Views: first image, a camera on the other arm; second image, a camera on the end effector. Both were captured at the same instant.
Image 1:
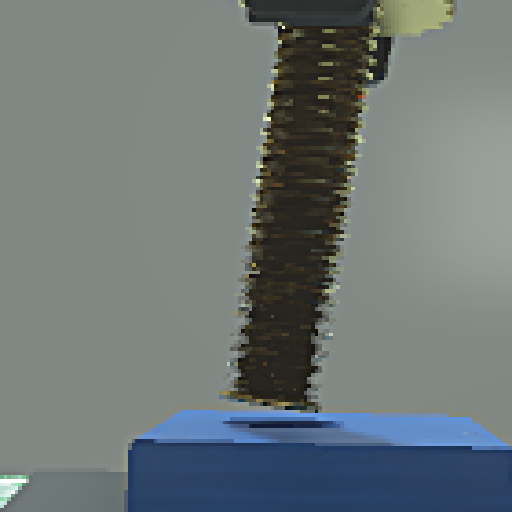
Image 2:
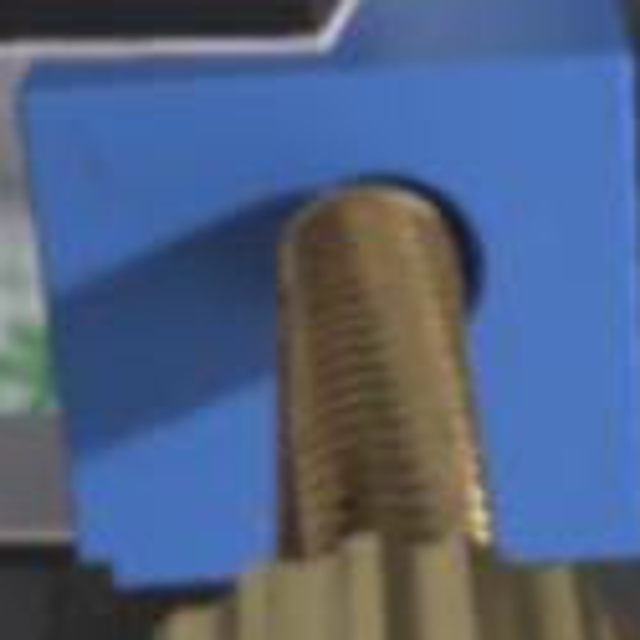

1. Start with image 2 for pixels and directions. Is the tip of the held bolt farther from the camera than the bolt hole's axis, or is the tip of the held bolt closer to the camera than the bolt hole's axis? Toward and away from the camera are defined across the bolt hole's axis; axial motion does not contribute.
Closer

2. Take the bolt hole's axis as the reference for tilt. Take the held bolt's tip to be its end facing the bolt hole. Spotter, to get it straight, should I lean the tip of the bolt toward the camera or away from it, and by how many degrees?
Away from the camera, 7°

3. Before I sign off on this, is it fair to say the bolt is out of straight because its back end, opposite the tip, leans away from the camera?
Yes

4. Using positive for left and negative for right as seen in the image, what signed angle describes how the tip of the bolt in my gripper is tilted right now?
4°

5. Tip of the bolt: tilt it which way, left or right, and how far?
4° to the right
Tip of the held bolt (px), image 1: (269, 405)
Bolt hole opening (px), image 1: (284, 423)
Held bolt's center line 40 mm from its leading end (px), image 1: (323, 64)
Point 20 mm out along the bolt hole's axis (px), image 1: (289, 246)
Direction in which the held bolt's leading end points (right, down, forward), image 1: [-0.15, 0.98, -0.16]
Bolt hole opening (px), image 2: (380, 270)
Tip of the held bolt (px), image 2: (365, 260)
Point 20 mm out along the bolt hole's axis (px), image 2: (374, 409)
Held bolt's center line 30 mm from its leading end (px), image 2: (384, 543)
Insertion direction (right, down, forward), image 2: [-0.01, -0.35, 0.94]
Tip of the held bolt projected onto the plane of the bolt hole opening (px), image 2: (366, 248)
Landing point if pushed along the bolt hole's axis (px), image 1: (269, 423)

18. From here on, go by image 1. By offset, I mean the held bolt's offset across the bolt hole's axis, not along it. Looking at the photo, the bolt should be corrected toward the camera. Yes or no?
No

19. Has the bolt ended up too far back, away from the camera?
No
